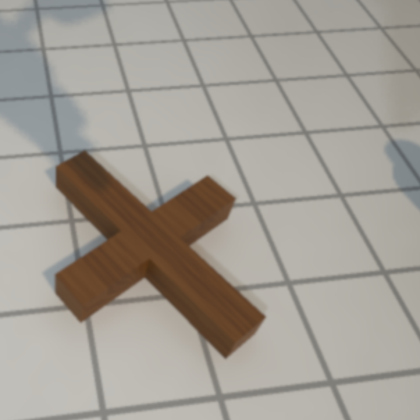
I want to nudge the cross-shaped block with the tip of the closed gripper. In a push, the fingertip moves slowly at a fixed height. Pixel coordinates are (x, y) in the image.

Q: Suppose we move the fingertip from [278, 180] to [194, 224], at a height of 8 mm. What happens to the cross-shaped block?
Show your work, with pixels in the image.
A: In the image, it goes mostly left.
The center of mass is at [148, 244].
The push's line passes through the center of mass.
Pushing left, through the center of mass, slides it with almost no turn.
Answer: It slides along with almost no turn.
